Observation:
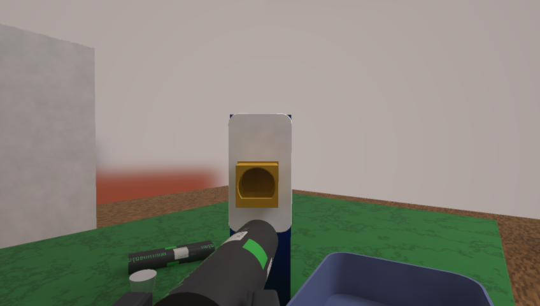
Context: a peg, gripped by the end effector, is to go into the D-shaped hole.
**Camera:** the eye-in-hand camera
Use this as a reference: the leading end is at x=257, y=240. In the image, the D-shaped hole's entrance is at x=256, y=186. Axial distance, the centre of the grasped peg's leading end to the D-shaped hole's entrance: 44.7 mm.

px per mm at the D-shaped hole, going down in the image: 1.1

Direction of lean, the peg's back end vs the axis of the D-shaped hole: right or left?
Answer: left

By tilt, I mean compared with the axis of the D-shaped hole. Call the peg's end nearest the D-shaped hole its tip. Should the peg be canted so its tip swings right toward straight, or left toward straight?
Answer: Left

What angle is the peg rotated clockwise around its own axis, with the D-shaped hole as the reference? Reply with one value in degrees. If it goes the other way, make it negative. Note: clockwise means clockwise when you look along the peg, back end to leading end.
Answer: -1

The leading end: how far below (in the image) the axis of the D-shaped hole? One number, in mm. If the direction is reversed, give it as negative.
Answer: 34.9

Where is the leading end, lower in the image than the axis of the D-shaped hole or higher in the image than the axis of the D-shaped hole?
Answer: lower
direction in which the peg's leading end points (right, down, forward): [0.12, 0.08, 0.99]
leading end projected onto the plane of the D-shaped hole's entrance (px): x=259, y=223

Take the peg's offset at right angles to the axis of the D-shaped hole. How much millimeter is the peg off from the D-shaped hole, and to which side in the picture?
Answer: 1.9 mm to the right

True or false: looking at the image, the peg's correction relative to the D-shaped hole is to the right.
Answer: False

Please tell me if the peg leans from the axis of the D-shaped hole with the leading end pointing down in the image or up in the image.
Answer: down

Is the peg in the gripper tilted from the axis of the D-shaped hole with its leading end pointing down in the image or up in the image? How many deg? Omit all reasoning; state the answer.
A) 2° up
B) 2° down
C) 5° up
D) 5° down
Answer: D
